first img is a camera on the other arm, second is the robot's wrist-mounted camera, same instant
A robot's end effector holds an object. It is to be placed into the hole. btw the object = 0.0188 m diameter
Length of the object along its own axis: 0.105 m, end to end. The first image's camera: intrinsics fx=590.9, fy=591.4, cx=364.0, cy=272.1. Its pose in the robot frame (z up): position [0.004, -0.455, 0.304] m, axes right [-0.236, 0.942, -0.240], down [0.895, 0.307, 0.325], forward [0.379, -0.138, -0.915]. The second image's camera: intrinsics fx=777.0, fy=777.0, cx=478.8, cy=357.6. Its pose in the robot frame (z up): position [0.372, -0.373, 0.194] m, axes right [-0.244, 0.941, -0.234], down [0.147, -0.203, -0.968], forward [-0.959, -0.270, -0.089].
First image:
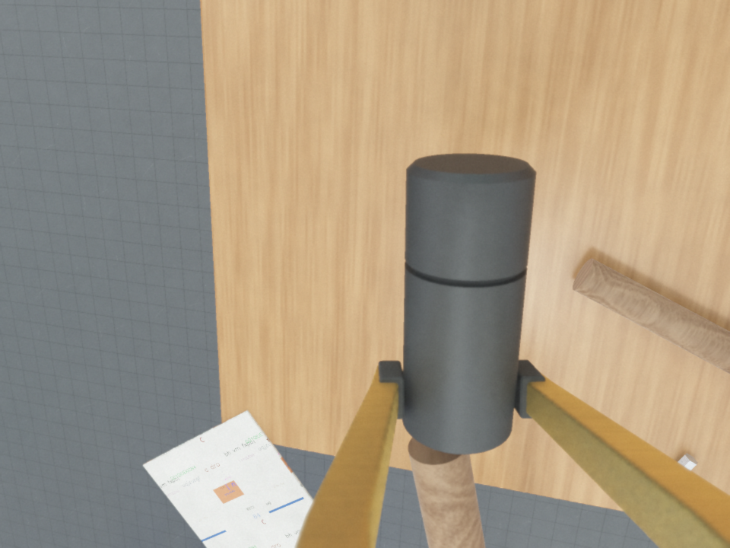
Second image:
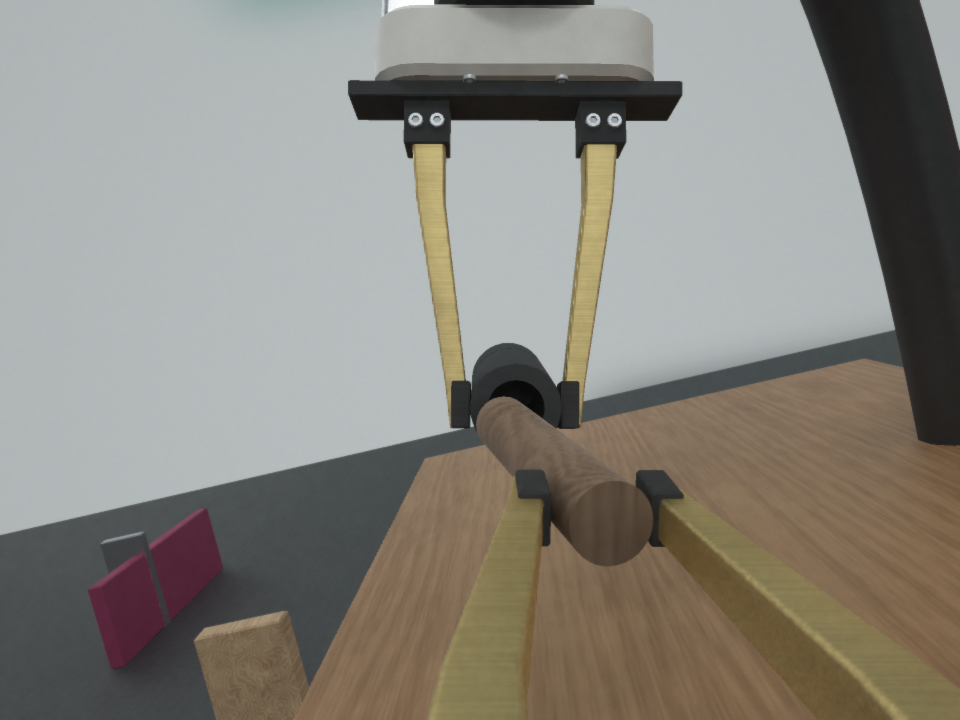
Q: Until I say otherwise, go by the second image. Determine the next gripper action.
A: Tilt the object's back end 11° left, pivoting on its tip. Move the object 5.0 mm right and 3.2 mm toward the top of the picture. Then push it straight in.
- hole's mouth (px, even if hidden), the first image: (456, 420)
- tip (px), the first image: (437, 444)
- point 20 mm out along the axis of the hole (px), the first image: (453, 474)
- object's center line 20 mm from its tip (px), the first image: (446, 494)
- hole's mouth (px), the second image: (516, 408)
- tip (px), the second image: (503, 423)
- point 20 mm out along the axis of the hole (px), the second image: (518, 419)
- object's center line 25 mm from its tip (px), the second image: (520, 440)
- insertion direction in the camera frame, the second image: [0.00, -0.11, 0.99]
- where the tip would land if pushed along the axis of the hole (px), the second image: (502, 417)
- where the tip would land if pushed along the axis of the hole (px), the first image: (438, 414)
